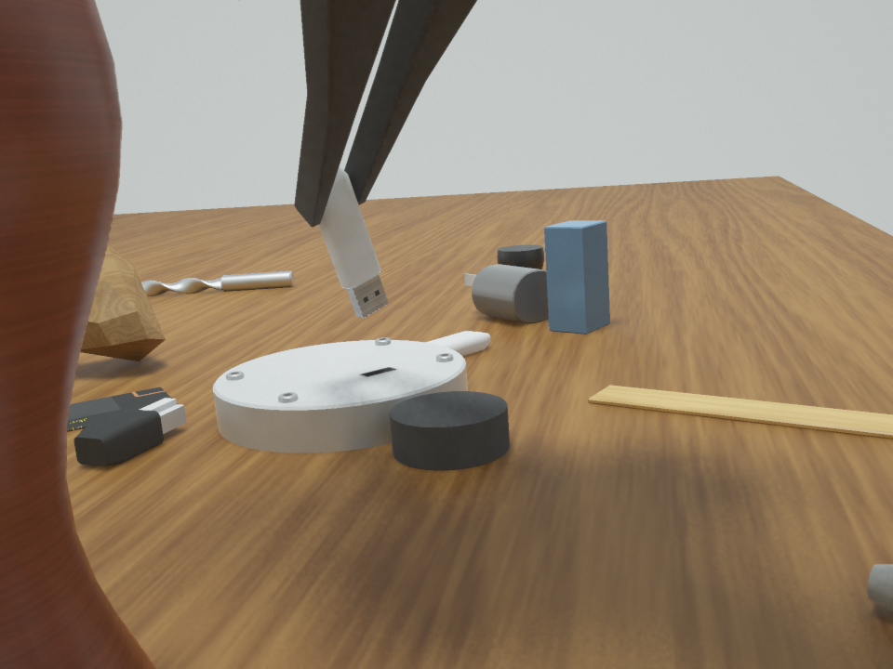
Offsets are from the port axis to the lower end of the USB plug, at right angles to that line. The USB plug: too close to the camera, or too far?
Too close

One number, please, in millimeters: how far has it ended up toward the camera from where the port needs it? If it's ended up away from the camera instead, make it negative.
+2 mm

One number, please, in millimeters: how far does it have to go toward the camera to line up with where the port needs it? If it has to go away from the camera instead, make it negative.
-2 mm

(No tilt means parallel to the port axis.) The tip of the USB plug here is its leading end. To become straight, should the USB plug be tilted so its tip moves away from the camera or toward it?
It should be tilted so its tip moves toward the camera.

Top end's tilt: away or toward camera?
toward

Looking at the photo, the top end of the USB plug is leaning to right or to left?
left

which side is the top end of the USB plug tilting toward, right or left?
left

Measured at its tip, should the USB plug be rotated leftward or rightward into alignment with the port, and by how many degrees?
Leftward, 14°
